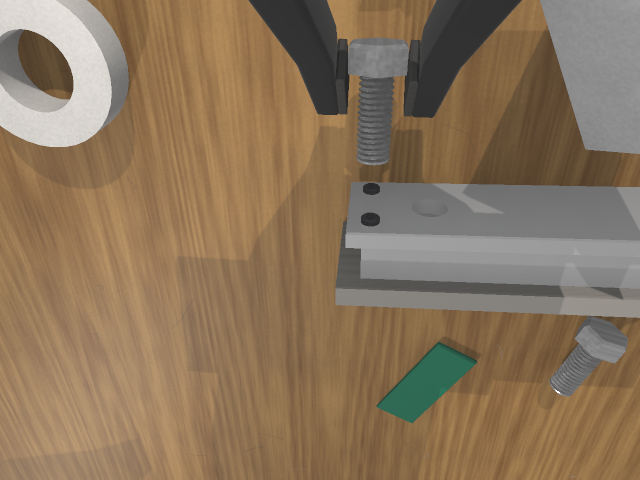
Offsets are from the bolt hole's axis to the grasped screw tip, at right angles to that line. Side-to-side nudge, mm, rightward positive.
14.2 mm

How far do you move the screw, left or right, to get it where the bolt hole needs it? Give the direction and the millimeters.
14.2 mm right

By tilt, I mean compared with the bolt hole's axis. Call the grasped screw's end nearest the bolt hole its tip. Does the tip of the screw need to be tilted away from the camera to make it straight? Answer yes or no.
yes
